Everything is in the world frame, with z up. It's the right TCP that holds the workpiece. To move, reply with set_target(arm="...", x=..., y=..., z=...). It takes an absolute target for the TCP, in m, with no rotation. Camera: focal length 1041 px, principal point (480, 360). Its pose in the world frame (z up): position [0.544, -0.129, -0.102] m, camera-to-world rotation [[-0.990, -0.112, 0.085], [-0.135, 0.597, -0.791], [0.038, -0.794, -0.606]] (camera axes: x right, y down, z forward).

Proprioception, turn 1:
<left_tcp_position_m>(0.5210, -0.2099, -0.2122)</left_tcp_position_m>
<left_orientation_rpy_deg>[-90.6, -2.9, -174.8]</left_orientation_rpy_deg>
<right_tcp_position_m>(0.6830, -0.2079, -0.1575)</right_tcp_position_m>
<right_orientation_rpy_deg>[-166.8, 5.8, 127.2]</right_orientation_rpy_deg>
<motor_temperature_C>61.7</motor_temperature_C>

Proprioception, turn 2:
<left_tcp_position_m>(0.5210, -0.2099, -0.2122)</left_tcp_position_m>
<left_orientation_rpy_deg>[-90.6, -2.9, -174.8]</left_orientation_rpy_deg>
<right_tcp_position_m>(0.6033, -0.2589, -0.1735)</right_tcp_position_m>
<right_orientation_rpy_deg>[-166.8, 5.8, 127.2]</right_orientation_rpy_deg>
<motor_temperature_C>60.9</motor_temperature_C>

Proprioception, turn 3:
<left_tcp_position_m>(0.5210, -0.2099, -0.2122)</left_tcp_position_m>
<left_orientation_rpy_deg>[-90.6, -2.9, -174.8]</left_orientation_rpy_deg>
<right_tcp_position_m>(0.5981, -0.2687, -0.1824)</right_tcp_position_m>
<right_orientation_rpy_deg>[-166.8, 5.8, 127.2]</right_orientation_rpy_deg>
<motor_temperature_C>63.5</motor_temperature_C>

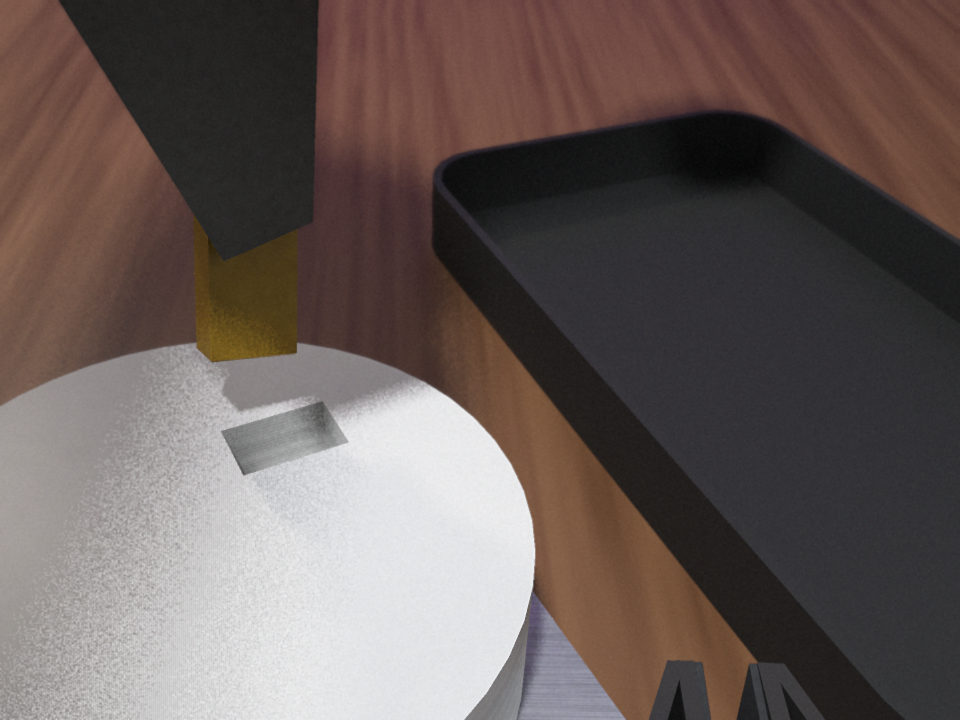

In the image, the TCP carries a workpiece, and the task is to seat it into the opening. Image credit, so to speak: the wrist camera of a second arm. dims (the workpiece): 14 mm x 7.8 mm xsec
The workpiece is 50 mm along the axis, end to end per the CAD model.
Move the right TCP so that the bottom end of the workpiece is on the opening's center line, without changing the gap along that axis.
set_target(arm="right", x=0.5921, y=-0.2657, z=-0.1824)
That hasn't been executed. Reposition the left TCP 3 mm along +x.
set_target(arm="left", x=0.5240, y=-0.2099, z=-0.2122)
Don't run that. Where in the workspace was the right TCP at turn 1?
(0.6830, -0.2079, -0.1575)
